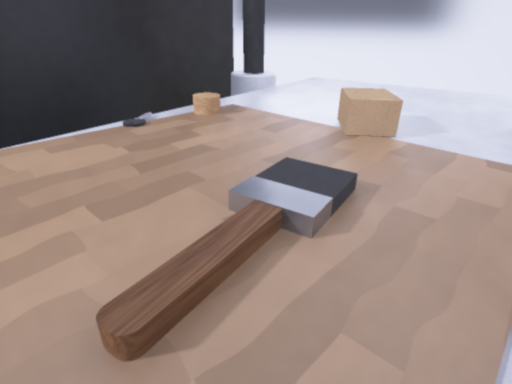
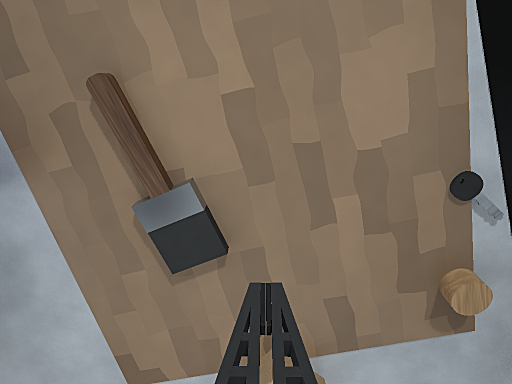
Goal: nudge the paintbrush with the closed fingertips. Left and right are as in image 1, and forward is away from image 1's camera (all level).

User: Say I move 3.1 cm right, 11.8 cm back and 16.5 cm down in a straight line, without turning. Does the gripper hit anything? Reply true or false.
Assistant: true
